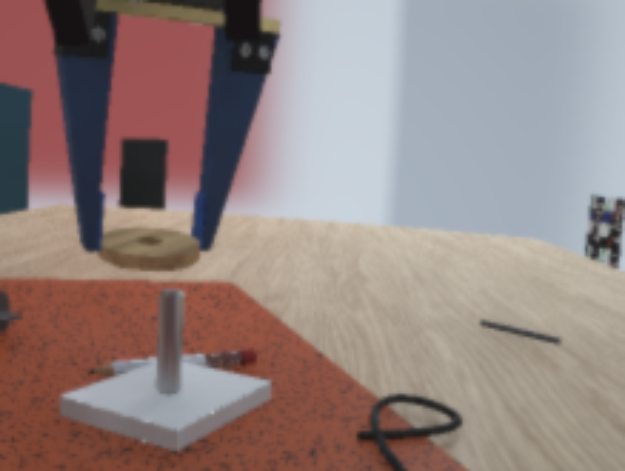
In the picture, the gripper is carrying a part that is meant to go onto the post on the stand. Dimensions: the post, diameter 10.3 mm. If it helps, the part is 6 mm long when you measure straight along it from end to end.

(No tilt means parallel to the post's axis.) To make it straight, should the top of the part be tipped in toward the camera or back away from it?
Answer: It should be tipped 9 degrees back away from the camera.

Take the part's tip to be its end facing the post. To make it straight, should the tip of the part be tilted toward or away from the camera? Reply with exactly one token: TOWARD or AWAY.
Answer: TOWARD

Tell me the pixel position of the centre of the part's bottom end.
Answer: [148, 255]

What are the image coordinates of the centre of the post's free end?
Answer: [172, 289]

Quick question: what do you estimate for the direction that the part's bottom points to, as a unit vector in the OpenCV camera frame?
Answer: [-0.09, 0.93, 0.35]

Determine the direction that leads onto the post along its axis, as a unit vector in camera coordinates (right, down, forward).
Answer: [-0.06, 0.98, 0.19]

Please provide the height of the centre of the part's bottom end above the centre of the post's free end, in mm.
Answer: 13.4

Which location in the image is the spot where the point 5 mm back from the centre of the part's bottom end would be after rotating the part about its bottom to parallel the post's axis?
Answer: [149, 243]

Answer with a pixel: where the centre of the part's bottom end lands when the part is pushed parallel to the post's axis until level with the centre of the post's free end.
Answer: [147, 288]
